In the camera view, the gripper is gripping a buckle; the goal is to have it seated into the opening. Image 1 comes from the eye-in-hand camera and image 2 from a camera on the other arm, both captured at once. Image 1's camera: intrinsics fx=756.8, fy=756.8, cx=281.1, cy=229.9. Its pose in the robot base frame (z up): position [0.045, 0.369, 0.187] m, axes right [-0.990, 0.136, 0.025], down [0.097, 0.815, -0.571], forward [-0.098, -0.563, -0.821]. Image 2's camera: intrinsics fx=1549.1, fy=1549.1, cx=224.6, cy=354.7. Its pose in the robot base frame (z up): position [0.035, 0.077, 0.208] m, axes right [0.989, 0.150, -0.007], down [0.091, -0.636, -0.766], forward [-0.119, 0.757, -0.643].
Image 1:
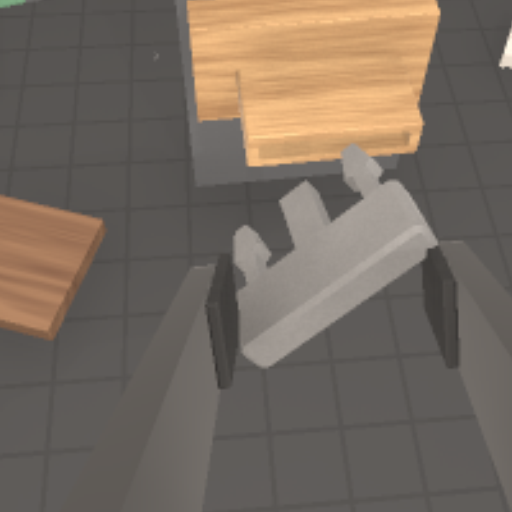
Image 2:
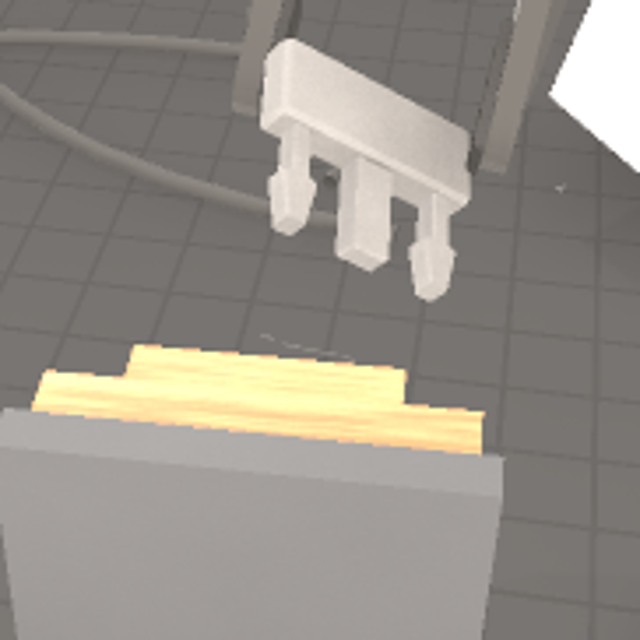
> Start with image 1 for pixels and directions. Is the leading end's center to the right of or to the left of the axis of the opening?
left
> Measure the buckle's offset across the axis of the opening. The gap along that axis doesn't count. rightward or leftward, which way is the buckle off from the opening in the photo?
leftward
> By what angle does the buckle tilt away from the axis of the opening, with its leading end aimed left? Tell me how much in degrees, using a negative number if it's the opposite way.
7
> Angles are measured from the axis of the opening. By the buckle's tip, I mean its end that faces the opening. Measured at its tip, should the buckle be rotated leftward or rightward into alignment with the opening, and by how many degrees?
Rightward, 7°
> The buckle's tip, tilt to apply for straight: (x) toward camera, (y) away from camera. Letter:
x
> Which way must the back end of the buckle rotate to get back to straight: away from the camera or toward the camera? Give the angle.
Away from the camera, 18°
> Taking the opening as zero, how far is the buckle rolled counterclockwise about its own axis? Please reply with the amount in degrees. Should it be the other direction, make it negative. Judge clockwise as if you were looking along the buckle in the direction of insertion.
36
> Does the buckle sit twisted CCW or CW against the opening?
It sits twisted 36° CCW.
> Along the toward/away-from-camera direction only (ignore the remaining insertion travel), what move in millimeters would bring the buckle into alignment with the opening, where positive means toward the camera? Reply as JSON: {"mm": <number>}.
{"mm": -11.5}
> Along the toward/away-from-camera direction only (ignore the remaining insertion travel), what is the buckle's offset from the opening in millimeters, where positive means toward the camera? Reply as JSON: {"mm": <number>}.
{"mm": 11.5}
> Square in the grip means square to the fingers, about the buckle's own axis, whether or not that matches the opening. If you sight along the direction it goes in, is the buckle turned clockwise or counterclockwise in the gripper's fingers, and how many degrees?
Counterclockwise, 31 degrees
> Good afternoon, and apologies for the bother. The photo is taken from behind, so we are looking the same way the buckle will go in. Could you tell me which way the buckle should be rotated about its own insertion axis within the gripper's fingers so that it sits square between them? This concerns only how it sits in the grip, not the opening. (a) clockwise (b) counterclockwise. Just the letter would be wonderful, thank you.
a
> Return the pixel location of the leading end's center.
(298, 195)
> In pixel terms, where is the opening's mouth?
(334, 145)
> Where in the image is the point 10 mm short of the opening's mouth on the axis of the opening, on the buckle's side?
(342, 178)
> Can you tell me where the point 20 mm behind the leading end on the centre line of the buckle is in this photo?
(320, 253)
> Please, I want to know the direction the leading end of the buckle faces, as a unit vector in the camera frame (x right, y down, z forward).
[-0.19, -0.58, 0.79]
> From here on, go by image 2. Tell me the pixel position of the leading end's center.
(362, 259)
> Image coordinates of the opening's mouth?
(268, 381)
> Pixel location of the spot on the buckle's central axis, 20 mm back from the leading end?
(367, 159)
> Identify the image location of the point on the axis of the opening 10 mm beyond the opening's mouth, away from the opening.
(276, 340)
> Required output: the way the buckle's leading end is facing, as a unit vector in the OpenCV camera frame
[-0.09, 0.85, -0.51]
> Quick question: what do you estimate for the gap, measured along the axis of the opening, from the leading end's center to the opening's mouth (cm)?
2.05
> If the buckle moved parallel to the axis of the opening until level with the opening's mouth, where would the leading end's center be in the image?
(350, 341)
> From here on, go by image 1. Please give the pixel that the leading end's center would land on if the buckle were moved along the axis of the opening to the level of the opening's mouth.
(284, 122)
